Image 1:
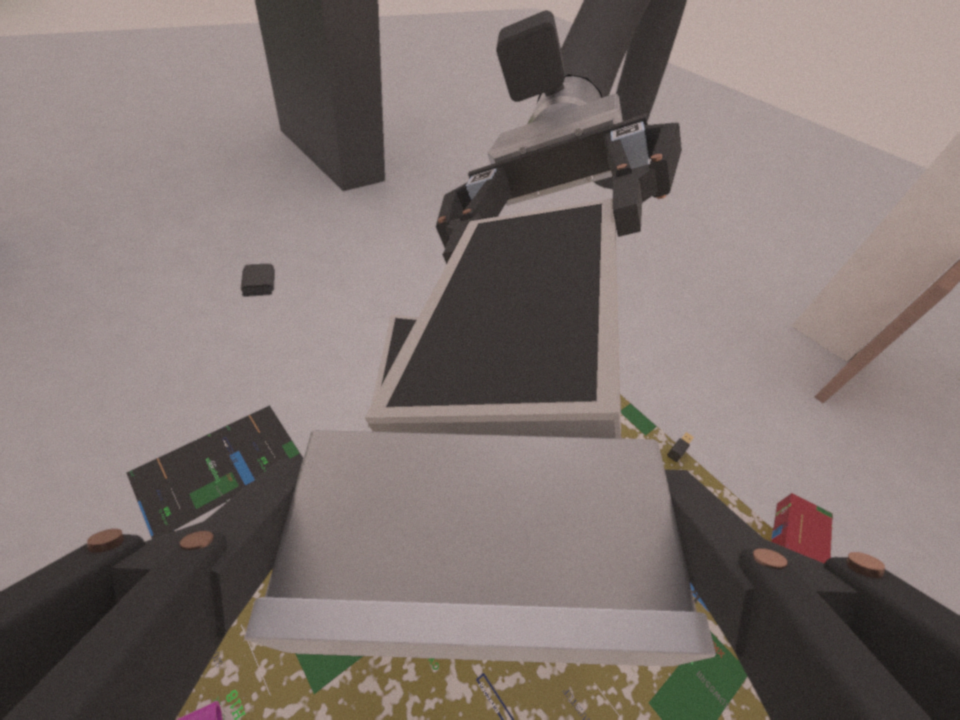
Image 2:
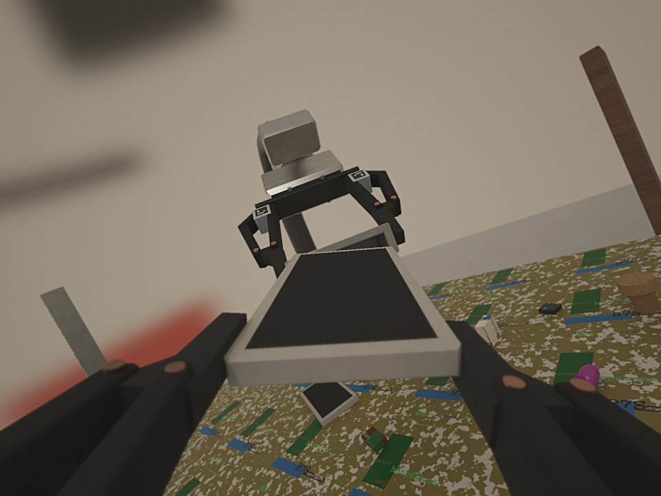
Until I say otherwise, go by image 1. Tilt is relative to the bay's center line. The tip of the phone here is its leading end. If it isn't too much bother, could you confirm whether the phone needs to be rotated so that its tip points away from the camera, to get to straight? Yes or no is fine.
Yes

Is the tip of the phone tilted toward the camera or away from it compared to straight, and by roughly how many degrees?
Toward the camera, 11.9°

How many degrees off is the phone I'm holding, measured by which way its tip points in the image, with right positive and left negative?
-10.4°

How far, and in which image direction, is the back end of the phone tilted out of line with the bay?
10.4° to the right
